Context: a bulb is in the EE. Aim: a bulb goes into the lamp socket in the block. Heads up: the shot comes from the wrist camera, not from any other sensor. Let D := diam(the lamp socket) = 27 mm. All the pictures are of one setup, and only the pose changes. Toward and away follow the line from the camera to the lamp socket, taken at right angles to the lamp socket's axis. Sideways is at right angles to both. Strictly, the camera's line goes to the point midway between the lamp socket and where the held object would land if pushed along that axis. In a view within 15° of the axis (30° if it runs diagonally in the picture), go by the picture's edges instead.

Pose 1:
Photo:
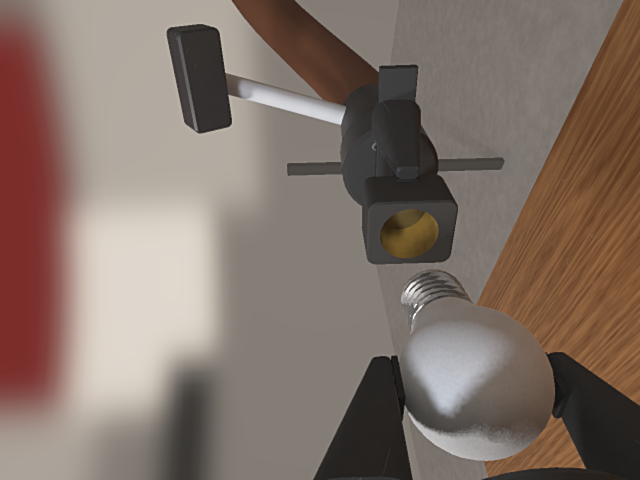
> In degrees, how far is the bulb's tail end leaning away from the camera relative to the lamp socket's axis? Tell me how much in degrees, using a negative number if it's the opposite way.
-13
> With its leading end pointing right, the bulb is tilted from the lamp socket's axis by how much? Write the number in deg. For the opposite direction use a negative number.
-4
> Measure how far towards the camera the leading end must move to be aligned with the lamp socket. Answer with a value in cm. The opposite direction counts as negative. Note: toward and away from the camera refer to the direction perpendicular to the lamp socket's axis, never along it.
1.10
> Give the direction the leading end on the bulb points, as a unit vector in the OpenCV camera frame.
[0.01, -0.34, 0.94]

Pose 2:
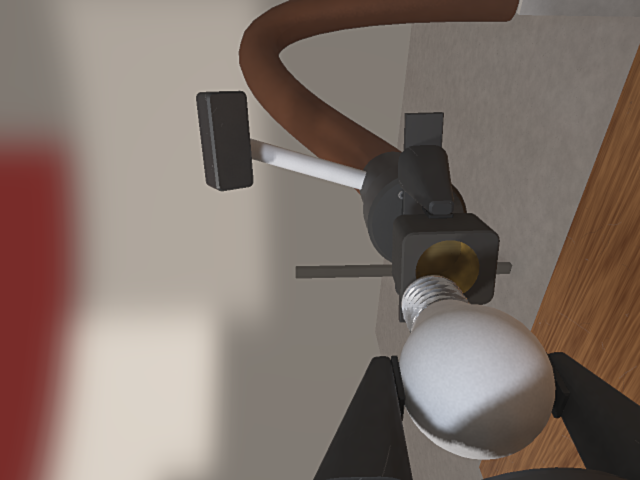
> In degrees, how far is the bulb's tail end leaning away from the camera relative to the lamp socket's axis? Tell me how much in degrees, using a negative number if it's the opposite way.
-3
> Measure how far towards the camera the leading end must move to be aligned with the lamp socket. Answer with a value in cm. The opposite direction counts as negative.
0.59
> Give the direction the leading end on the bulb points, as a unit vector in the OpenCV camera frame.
[0.01, -0.29, 0.96]

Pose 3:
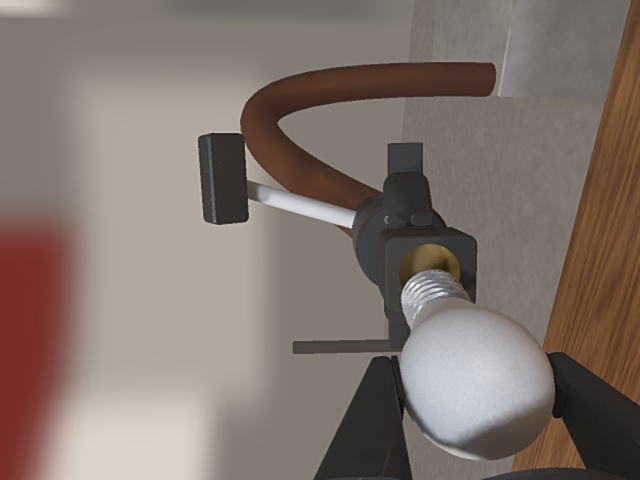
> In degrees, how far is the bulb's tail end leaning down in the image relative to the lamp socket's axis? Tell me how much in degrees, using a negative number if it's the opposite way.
11
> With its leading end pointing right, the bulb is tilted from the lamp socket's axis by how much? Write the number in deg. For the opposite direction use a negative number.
0
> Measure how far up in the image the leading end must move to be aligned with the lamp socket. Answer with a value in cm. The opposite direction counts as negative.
0.61
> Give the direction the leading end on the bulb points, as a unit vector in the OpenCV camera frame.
[0.01, -0.34, 0.94]

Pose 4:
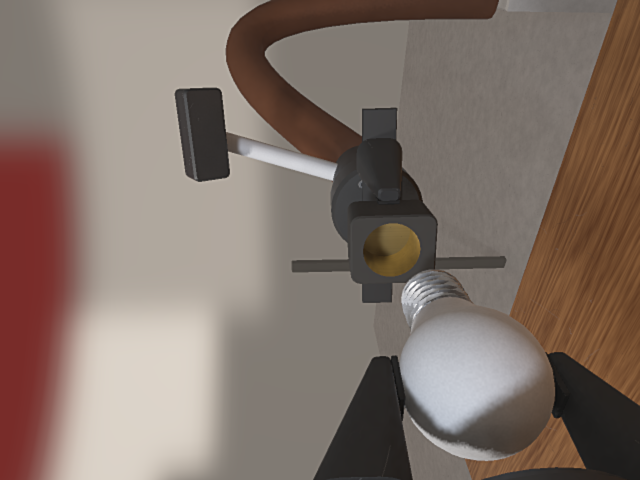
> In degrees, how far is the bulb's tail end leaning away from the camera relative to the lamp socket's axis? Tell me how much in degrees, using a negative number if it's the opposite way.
0
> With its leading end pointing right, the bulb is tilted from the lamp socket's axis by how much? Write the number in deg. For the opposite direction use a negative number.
0
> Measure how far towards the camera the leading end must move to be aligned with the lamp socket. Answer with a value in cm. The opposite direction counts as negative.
1.34
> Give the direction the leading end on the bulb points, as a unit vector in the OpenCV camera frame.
[0.01, -0.34, 0.94]

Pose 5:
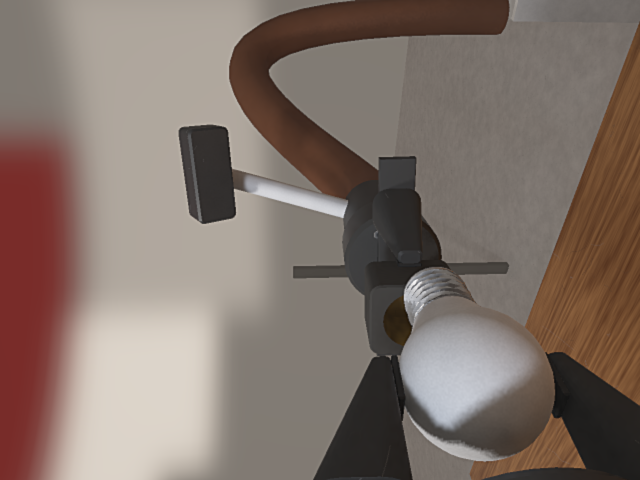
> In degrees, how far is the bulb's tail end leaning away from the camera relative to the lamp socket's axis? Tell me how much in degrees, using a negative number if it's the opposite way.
1
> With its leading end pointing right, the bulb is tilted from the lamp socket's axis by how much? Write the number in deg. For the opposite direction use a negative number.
2
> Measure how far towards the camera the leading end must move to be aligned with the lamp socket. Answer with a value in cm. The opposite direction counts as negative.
-1.16
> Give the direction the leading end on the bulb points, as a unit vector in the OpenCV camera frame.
[0.02, -0.37, 0.93]

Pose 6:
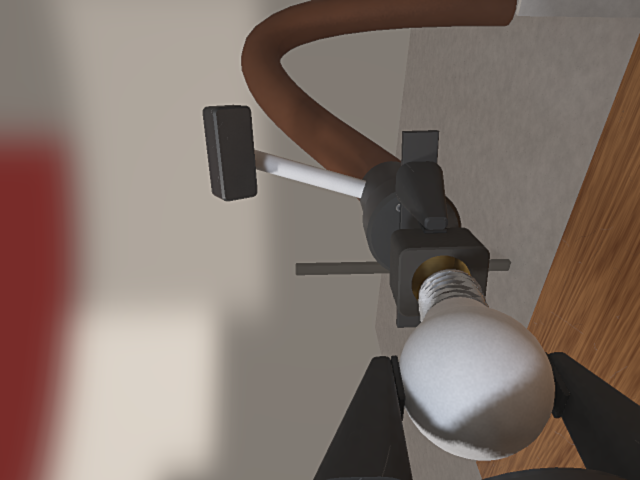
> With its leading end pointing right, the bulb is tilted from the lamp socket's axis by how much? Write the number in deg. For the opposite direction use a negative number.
7
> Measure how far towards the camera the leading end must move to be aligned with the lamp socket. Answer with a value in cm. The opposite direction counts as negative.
-0.28
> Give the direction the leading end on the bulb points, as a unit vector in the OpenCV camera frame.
[0.14, -0.34, 0.93]

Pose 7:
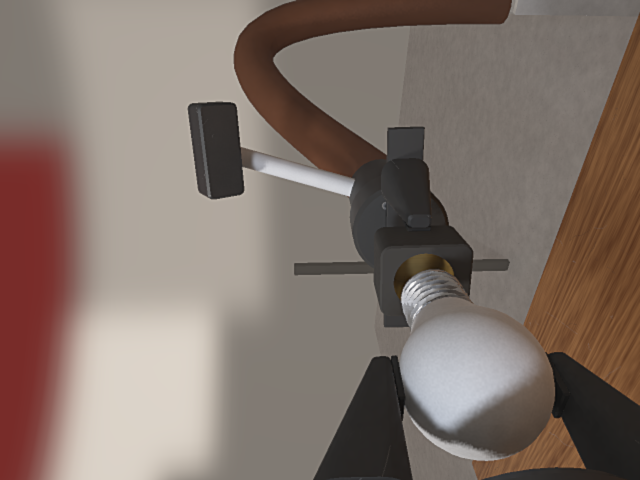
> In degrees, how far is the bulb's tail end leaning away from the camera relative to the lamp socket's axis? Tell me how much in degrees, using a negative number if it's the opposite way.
0
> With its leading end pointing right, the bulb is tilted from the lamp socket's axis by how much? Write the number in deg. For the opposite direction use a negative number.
0
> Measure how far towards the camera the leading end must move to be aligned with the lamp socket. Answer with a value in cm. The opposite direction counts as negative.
0.00
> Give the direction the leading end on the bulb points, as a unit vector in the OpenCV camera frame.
[0.01, -0.34, 0.94]

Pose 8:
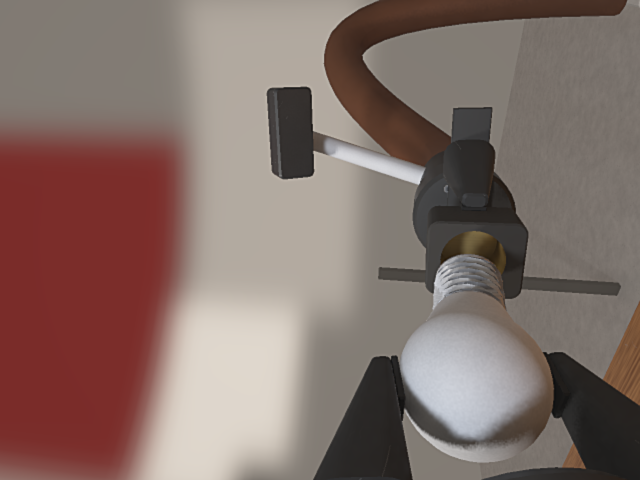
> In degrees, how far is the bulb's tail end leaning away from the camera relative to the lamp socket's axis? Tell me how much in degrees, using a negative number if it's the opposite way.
10
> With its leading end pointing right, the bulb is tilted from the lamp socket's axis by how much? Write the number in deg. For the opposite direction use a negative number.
6
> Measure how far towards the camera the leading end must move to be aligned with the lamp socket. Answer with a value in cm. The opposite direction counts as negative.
0.16
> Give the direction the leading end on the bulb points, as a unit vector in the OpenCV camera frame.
[0.25, -0.50, 0.83]
